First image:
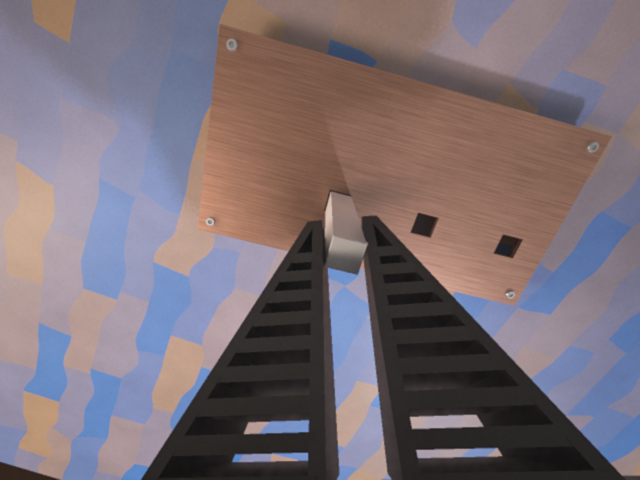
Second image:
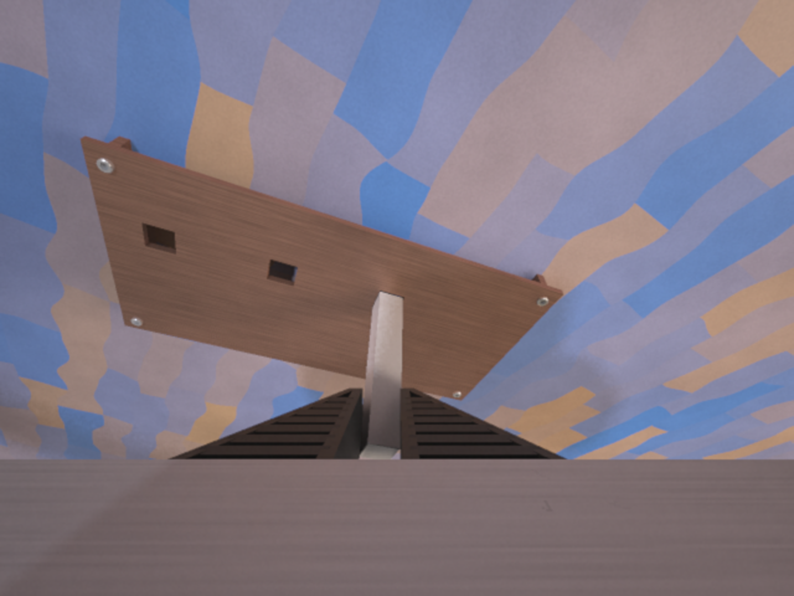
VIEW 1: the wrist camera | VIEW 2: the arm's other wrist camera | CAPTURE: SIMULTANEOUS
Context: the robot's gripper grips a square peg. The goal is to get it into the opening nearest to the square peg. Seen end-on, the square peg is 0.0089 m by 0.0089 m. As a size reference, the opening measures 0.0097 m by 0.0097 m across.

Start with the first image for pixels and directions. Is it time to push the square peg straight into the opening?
Yes. It's lined up and straight, so push it straight in.

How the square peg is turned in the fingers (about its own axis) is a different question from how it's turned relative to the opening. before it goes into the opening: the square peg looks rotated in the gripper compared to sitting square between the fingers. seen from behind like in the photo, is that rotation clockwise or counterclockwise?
clockwise

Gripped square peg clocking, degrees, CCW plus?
-20°
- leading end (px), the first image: (338, 203)
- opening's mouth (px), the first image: (337, 203)
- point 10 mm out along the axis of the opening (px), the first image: (338, 208)
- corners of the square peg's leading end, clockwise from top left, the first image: (330, 191), (350, 196), (345, 215), (325, 210)
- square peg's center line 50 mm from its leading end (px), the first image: (344, 246)
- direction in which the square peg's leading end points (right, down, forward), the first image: [0.03, -0.35, 0.94]
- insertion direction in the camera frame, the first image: [0.02, -0.35, 0.94]
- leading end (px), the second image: (387, 302)
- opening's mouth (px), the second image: (388, 302)
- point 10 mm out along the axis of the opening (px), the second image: (387, 322)
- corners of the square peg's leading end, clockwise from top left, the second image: (380, 291), (402, 297), (394, 312), (372, 307)
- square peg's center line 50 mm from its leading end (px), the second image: (380, 428)
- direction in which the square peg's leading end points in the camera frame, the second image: [0.02, -0.69, 0.72]
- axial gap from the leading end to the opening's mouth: 0.2 mm
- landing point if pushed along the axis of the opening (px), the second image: (387, 302)
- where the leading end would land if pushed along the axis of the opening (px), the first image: (338, 203)
